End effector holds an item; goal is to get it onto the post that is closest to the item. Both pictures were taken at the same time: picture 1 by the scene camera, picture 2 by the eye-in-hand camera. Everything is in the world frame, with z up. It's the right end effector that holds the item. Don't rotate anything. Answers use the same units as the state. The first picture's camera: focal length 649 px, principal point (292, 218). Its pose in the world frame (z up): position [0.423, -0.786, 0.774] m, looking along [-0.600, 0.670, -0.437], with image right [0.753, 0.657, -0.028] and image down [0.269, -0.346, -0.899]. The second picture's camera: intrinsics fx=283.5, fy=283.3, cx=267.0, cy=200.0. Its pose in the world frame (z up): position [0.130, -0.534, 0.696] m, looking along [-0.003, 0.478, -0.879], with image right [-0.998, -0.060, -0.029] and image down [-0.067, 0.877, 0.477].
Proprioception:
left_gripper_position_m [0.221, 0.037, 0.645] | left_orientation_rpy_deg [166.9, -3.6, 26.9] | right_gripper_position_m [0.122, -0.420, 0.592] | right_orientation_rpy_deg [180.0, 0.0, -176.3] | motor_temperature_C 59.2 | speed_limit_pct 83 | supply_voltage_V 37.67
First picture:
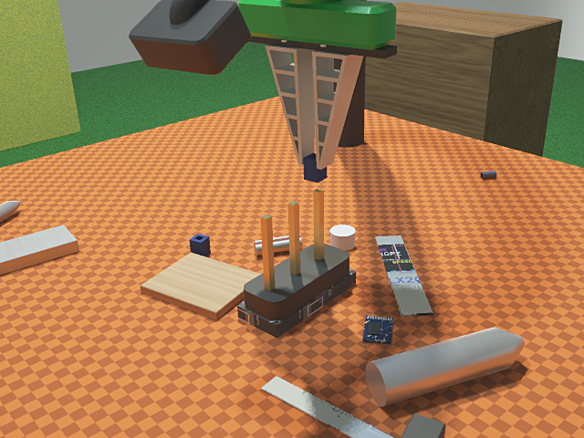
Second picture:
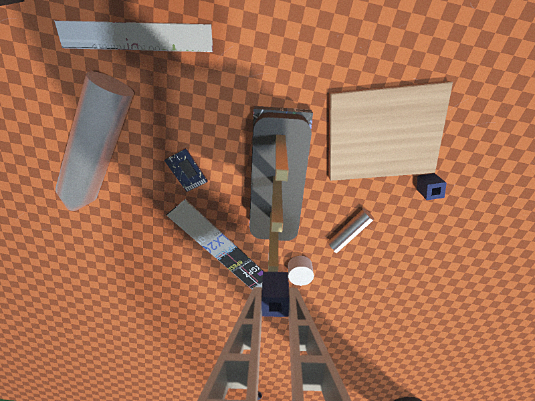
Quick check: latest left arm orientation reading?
[166.9, -3.6, 26.9]

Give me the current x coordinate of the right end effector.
0.122 m

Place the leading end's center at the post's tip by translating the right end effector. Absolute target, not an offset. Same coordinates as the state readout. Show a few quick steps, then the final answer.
Now at [0.122, -0.420, 0.592]
Move by [0.001, 0.002, -0.010]
x: 0.122 + 0.001 = 0.123
y: -0.420 + 0.002 = -0.418
z: 0.592 - 0.010 = 0.582
So: [0.123, -0.418, 0.582]
